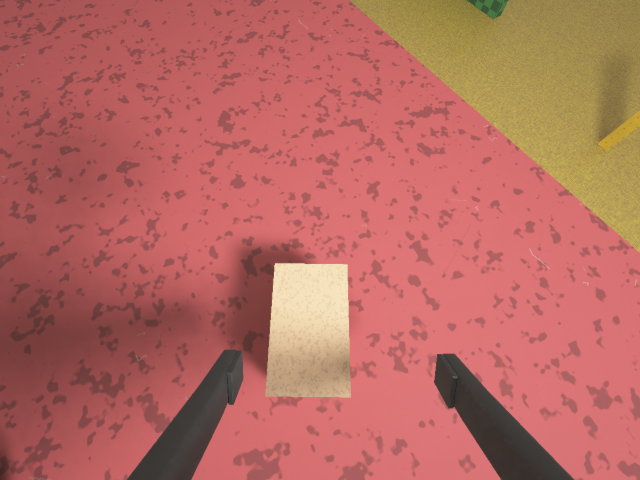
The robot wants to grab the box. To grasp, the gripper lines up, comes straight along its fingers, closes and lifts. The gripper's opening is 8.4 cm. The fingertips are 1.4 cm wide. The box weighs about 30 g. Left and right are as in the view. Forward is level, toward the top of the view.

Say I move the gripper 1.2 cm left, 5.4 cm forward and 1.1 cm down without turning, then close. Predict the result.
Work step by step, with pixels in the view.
Open fingertips: (236, 256) and (391, 259)
Their height above the table: 4.8 cm
Way in: clear.
The fingers overlap it by 0.5 cm from their tips.
Width at the pads: 3.8 cm
Once gripped, the pads press on it head-on.
Weight: about 30 g
Center of mass: (310, 330)
The pads can hold that.
Answer: It's held firmly, and lifts cleanly.

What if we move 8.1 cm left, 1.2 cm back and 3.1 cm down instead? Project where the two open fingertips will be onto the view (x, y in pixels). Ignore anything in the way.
(96, 389) and (259, 392)

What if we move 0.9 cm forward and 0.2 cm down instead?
(246, 343) and (430, 346)

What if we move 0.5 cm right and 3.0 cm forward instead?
(259, 296) and (435, 299)

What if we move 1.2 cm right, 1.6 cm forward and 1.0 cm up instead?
(270, 325) and (467, 328)
